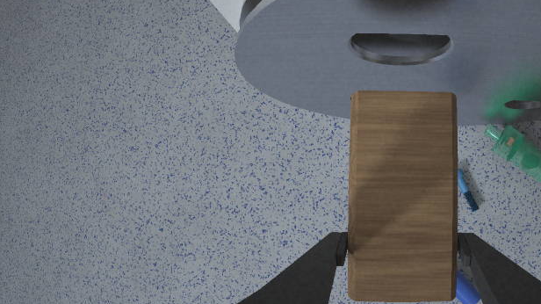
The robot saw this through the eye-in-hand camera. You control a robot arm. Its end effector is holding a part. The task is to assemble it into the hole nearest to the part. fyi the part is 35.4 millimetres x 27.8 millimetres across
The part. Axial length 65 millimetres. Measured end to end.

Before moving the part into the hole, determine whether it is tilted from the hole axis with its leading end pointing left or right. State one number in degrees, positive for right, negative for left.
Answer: 0
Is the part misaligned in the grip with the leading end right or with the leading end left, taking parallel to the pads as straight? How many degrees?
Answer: 0°
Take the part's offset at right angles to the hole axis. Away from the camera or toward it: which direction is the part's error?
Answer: Toward the camera.
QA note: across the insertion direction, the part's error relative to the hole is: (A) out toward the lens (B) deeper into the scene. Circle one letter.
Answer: A
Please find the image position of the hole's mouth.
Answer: [400, 47]
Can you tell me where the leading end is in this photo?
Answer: [403, 99]
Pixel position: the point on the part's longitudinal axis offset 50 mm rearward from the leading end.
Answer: [402, 250]
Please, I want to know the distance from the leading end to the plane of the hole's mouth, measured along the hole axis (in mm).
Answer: 20 mm
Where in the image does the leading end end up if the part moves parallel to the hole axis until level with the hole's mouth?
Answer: [404, 44]
